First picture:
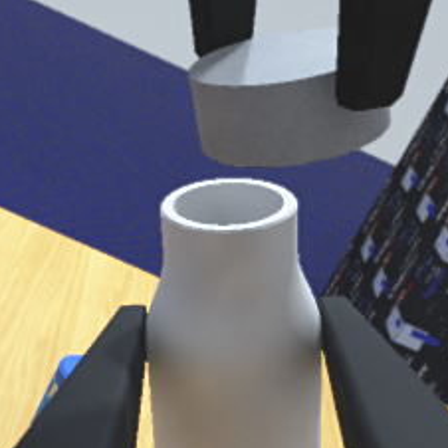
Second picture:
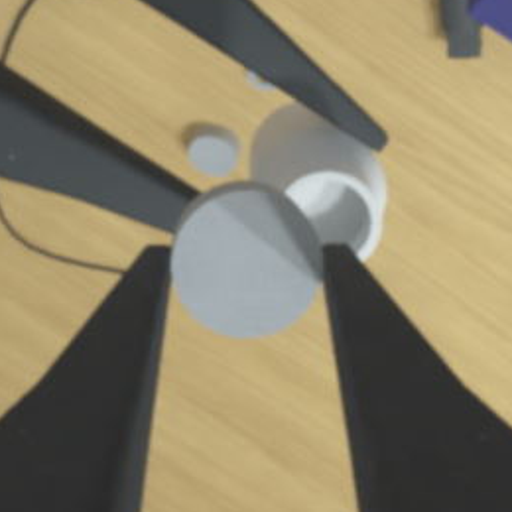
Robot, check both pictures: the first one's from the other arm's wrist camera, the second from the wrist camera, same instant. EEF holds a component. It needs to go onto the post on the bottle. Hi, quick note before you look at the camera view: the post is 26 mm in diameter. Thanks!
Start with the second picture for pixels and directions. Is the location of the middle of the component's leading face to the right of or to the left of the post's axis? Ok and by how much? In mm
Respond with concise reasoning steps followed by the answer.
Leading end at (242, 250), post at (326, 223)
Gap along the axis ≈ 18.9 mm
Pushed straight on, it lands at (242, 224)
Its miss has a component of 82.8 px left
Scale that way ≈ 4.25 px/mm
Offset = 82.8 / 4.25 = 19.5 mm
Final answer: left, 19.5 mm
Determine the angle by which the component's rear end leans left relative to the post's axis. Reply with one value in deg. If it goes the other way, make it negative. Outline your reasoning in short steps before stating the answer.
Leading end at (242, 250)
10 mm back along its center line: (246, 261)
If it were straight, that would be at (242, 265)
The difference has a component of 4.0 px right
At about 4.79 px/mm, that's 4.0 / 4.79 = 0.8 mm
Its rear end leans asin(0.8 / 10) = 5° that way, so its leading end points left
Final answer: -5
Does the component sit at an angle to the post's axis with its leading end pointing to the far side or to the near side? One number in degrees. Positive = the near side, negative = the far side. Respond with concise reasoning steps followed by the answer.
If it were straight, the component would be seen about 19° from end-on
It's seen about 14° from end-on
Its rear end leans 19 - 14 = 5° to the near side, so its leading end points to the far side
Final answer: -5
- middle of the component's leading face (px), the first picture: (294, 132)
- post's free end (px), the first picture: (228, 202)
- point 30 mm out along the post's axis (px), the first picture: (222, 47)
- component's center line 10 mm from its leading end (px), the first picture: (286, 74)
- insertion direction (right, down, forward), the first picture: [0.08, 0.91, 0.41]
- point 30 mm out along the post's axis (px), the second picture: (338, 266)
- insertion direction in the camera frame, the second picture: [0.08, -0.25, 0.97]
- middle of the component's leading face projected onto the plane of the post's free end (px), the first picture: (295, 235)
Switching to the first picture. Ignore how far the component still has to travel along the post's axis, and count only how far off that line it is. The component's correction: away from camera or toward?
Away from the camera.
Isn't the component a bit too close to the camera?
Yes
